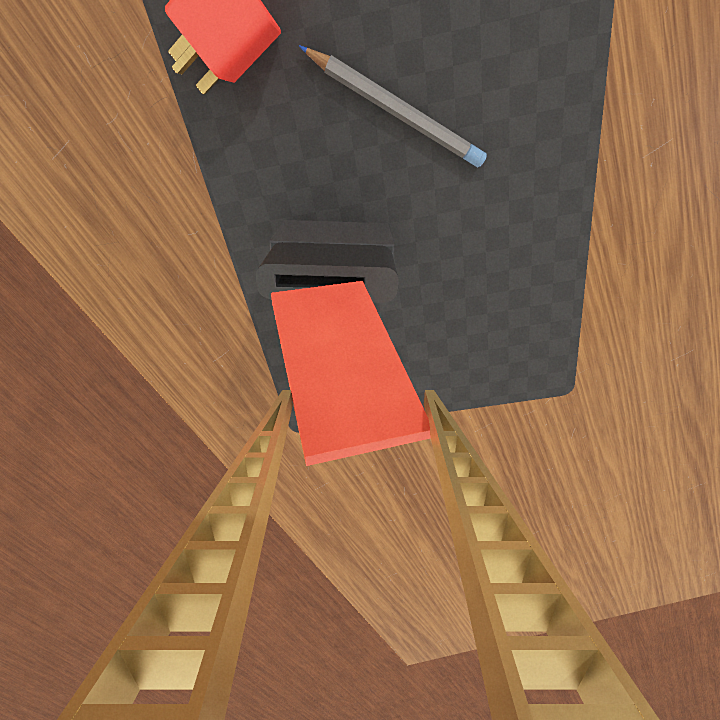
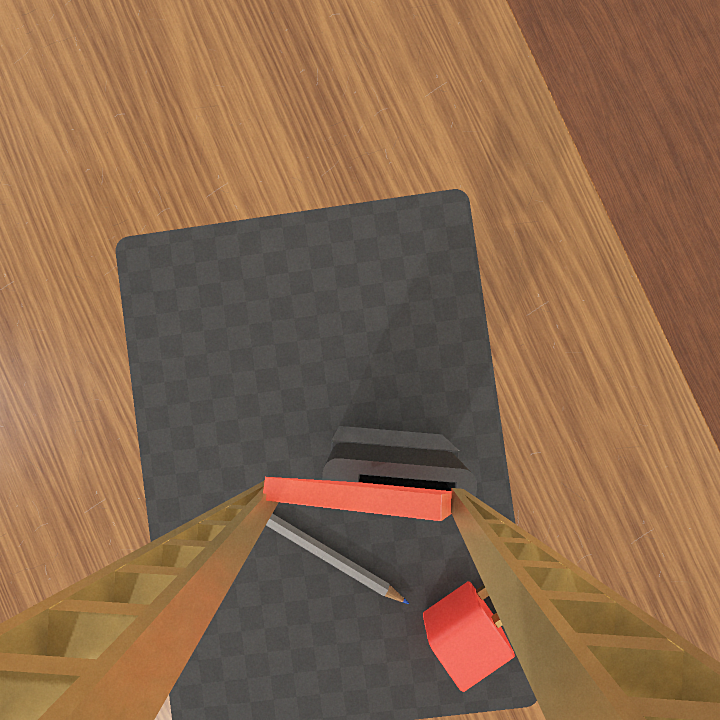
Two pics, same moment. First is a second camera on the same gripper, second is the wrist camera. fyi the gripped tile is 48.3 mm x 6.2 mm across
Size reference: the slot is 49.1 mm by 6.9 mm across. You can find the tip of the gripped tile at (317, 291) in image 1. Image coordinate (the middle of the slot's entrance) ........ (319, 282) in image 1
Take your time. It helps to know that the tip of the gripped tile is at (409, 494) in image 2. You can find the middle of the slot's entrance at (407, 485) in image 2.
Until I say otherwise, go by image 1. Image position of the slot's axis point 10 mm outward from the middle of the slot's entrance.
(318, 288)
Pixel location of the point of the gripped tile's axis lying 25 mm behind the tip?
(328, 321)
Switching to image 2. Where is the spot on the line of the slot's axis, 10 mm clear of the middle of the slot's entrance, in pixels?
(408, 491)
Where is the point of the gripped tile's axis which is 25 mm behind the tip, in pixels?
(399, 494)
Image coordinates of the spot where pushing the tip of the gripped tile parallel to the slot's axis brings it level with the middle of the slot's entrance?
(407, 485)
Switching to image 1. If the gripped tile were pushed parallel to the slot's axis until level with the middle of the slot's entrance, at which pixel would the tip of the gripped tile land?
(319, 282)
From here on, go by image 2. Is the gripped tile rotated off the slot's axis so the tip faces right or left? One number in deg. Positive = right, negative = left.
9.3
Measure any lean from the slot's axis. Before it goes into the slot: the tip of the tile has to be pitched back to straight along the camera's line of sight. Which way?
Toward the lens
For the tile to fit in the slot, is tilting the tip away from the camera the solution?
No
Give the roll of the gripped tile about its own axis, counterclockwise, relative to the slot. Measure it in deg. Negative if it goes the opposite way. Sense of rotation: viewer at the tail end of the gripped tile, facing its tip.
1.8
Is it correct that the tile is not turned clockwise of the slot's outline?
Yes
